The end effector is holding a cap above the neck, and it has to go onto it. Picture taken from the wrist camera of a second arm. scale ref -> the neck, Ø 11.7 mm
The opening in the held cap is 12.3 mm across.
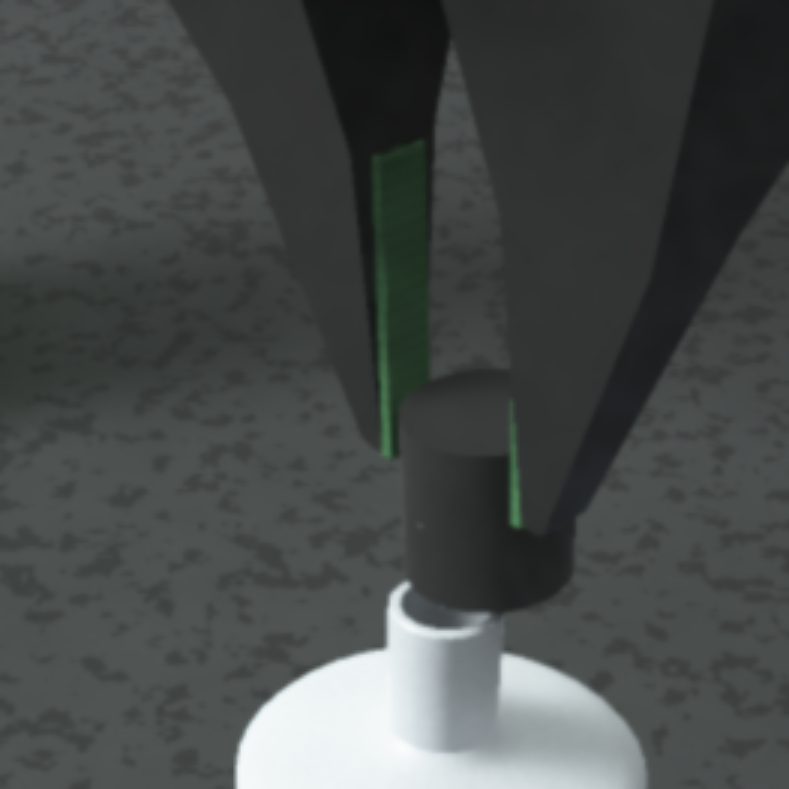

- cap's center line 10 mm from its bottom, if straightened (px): (493, 483)
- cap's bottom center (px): (488, 568)

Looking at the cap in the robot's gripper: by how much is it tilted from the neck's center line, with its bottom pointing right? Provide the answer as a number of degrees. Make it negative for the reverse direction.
+3
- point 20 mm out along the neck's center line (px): (454, 431)
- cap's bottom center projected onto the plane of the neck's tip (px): (487, 592)
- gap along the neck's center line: 2.9 mm
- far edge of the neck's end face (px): (448, 571)
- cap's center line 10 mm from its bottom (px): (488, 482)
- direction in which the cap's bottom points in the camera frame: [0.09, 0.79, 0.61]

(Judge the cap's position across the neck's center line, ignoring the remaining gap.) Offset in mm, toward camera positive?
-2.3 mm

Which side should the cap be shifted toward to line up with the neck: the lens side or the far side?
the lens side
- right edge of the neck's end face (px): (504, 605)
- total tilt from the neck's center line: 3°
